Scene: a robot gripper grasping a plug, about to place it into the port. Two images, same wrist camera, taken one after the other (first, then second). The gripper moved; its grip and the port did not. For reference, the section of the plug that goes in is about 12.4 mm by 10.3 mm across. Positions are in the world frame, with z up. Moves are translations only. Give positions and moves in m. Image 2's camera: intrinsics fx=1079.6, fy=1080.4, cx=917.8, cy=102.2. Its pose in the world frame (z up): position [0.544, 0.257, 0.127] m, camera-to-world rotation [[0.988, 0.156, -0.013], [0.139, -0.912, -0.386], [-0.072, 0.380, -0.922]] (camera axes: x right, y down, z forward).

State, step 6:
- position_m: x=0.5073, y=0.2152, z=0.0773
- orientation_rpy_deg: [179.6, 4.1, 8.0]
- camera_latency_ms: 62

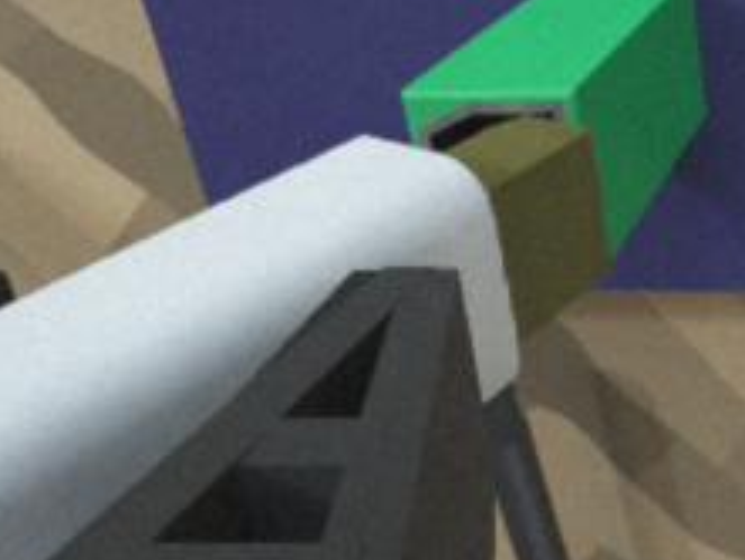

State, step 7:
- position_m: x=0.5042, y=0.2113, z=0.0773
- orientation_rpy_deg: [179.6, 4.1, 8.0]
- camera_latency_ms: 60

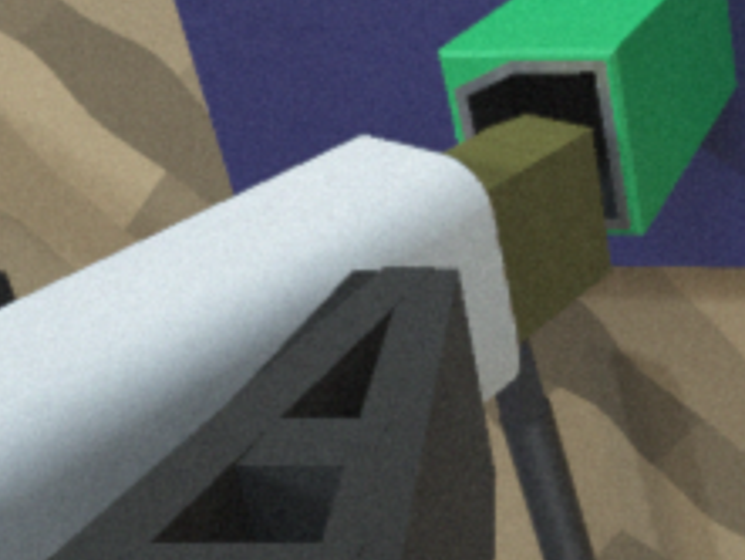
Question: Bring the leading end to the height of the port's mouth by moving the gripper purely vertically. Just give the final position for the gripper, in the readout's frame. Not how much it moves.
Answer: x=0.5042, y=0.2113, z=0.0753
